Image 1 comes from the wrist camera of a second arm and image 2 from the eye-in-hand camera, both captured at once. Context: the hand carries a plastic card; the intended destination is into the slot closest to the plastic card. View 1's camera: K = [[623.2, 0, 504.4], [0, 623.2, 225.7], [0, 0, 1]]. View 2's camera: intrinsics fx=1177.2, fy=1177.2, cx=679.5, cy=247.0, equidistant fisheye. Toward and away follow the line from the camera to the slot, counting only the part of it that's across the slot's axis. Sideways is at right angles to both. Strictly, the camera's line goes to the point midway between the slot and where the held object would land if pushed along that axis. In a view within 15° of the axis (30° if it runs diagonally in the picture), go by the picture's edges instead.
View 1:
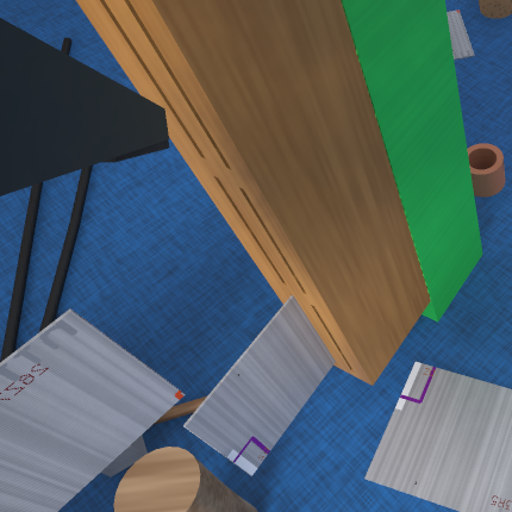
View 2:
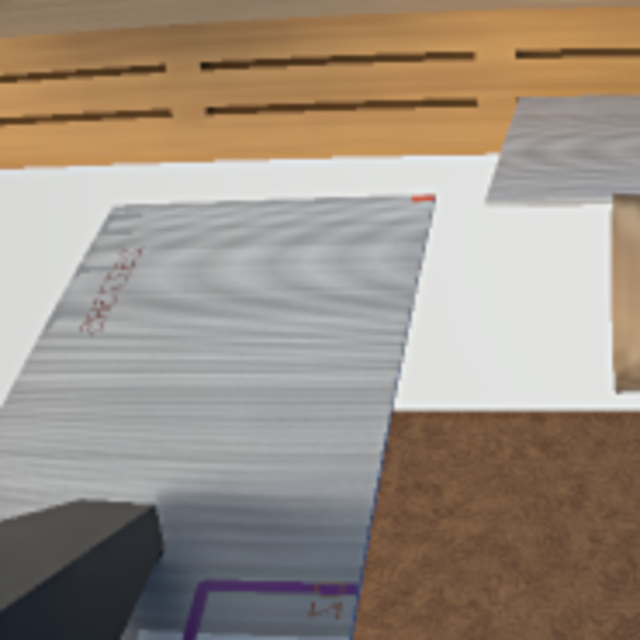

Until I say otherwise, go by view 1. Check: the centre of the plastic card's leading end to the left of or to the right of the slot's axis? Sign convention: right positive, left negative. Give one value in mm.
-1

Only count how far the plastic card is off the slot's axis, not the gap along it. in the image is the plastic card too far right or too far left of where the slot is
too far left

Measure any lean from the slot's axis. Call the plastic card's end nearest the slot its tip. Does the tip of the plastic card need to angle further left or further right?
Further left

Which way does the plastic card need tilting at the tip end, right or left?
Left

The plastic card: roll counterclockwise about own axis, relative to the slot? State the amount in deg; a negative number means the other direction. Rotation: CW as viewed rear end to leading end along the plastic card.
0

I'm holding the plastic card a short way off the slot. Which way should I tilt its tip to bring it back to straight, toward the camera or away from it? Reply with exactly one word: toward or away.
away
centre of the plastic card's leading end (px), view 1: (135, 357)
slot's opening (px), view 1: (254, 236)
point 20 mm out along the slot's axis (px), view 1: (207, 287)
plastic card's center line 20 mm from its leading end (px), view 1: (66, 415)
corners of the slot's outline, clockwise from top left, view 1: (214, 177), (219, 179), (286, 283), (282, 281)
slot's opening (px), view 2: (337, 106)
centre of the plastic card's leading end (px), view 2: (268, 201)
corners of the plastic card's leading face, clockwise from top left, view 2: (121, 204), (426, 193), (427, 198), (122, 209)
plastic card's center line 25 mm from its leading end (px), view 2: (228, 298)
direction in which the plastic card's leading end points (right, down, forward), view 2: [-0.05, -0.57, 0.82]
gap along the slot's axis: 45 mm
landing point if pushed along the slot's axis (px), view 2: (336, 113)
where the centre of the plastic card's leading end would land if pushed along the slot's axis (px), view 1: (250, 234)
